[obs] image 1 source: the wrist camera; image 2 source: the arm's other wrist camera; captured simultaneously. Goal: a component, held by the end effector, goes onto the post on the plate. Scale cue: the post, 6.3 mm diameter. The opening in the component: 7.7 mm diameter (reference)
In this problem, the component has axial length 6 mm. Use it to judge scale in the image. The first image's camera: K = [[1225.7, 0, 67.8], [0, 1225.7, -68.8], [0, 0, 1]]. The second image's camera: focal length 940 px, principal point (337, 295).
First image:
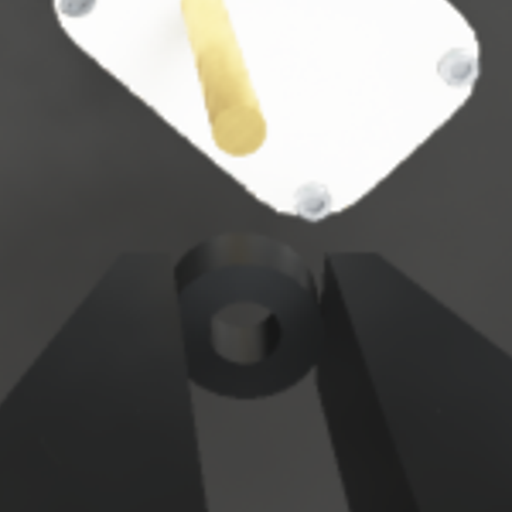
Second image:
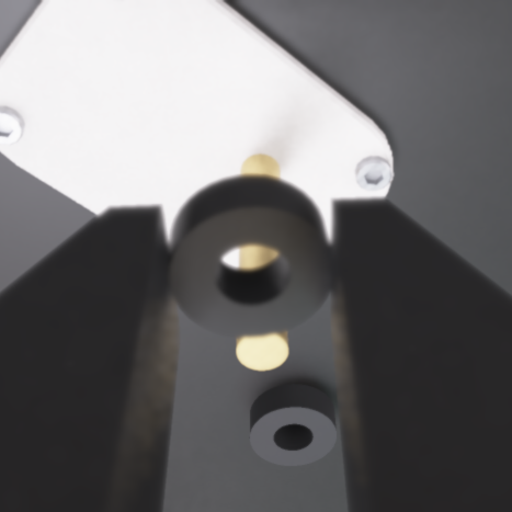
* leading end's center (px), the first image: (241, 297)
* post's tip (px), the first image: (239, 131)
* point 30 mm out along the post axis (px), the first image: (285, 287)
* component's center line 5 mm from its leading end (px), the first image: (244, 324)
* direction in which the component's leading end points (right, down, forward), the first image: [0.07, -0.30, 0.95]
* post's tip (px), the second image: (262, 351)
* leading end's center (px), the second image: (248, 239)
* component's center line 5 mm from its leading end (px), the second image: (252, 267)
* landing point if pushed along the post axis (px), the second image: (248, 224)
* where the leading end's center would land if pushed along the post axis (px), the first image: (238, 283)

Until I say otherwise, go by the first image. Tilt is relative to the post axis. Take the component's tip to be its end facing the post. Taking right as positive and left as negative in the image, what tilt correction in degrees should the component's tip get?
-4°

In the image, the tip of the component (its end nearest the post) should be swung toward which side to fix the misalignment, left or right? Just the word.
left

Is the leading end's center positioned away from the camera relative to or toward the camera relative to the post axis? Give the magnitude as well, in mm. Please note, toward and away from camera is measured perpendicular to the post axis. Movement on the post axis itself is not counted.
away, 19 mm

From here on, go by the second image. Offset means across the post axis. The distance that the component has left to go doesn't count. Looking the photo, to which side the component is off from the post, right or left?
Left

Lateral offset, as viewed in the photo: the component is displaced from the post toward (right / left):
Left
